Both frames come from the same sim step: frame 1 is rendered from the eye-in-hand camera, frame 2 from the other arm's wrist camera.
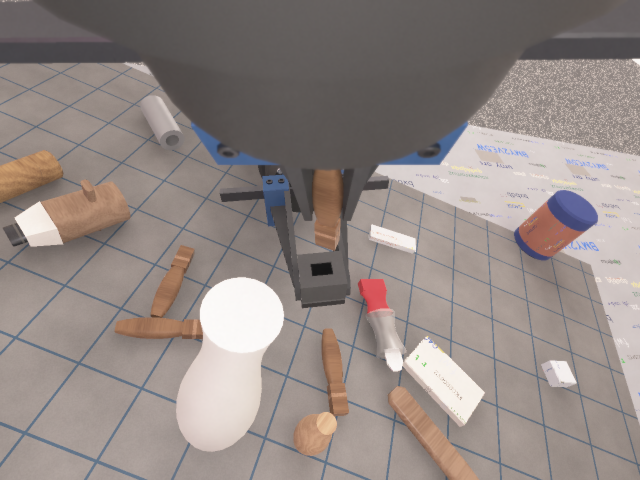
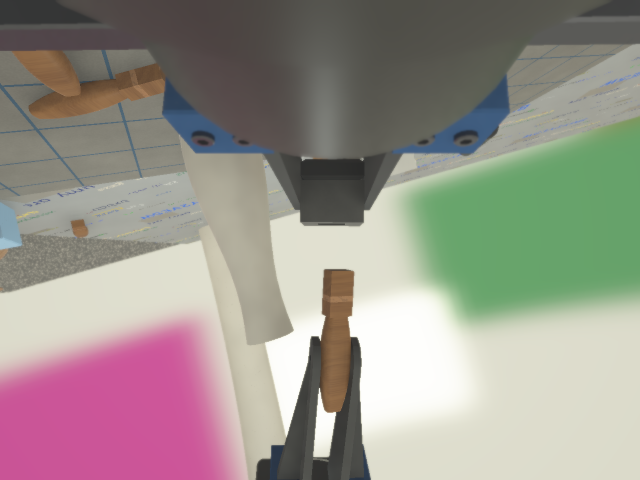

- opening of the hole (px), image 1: [321, 268]
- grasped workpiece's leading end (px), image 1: [327, 242]
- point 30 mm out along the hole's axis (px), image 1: [322, 234]
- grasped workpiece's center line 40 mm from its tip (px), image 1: [327, 188]
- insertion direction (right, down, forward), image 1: [-0.01, 0.59, 0.81]
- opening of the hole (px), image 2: [331, 224]
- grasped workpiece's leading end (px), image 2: [338, 270]
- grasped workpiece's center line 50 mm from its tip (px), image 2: [333, 394]
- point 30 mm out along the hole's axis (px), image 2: [331, 298]
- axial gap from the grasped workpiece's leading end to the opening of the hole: 18 mm
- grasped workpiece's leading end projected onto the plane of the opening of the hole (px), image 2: [339, 223]
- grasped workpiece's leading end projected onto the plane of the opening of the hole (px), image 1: [326, 262]

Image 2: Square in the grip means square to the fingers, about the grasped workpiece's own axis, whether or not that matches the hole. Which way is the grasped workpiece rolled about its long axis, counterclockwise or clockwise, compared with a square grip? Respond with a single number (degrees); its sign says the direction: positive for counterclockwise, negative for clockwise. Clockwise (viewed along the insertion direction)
-21

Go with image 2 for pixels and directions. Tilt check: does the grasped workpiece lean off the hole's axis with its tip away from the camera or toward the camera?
toward

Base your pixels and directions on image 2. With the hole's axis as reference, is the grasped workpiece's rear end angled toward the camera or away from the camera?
away

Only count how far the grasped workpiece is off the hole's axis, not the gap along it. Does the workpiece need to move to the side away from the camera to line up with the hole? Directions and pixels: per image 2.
Yes

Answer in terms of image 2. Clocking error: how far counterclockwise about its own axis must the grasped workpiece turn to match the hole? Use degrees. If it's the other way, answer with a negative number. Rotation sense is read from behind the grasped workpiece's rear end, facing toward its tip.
29

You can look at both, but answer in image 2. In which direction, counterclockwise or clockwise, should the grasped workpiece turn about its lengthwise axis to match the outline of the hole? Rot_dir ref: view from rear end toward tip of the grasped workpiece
counterclockwise

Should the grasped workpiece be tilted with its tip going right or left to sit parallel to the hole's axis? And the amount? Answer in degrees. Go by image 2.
left, 2 degrees
